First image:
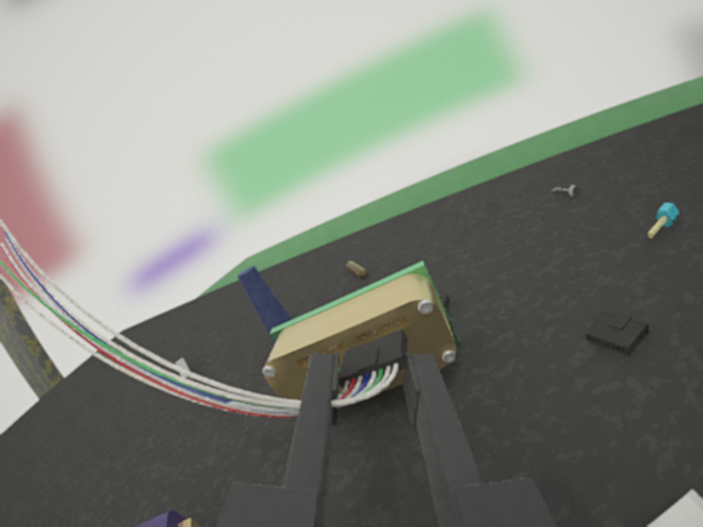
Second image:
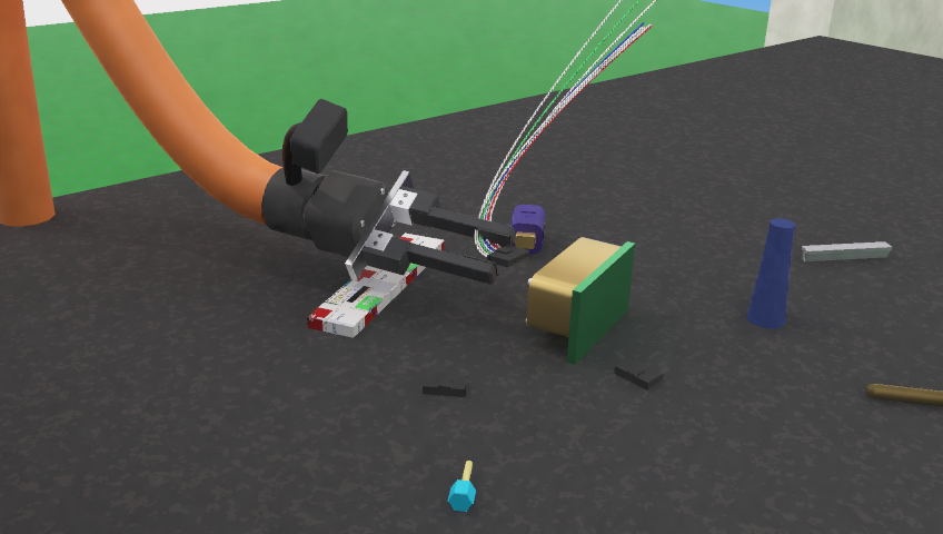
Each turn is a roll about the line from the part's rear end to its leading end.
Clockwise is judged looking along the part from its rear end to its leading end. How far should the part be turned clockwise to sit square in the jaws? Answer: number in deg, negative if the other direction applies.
32

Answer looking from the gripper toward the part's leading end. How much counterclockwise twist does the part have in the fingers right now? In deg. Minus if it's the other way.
32

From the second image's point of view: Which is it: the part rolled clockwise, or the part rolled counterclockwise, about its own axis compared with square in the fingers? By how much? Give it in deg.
Clockwise, 32°
